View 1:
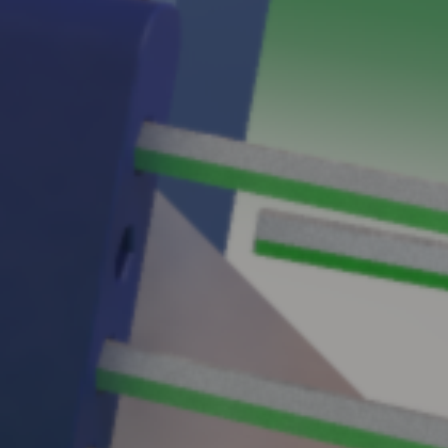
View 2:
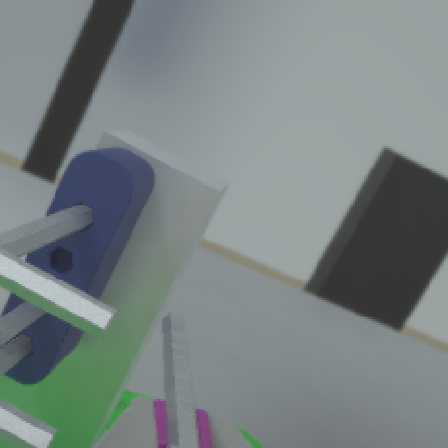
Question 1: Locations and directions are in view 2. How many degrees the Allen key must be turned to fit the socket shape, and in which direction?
12° clockwise

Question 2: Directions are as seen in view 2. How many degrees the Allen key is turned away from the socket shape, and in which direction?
12° counterclockwise

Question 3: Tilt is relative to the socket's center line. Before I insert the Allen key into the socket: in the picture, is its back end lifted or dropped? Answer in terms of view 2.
Dropped

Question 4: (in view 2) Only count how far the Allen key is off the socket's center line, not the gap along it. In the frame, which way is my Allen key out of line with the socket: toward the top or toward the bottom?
bottom

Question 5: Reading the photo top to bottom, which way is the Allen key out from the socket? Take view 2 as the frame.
Toward the bottom

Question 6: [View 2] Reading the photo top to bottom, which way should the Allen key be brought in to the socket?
Toward the top

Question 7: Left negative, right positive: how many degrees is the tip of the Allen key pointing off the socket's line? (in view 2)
-10°

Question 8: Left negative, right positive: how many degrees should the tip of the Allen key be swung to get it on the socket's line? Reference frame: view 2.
10°

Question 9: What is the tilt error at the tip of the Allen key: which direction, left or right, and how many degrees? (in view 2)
Left, 10°

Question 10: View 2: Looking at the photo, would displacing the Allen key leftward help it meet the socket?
Yes

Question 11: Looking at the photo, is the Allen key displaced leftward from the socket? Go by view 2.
No
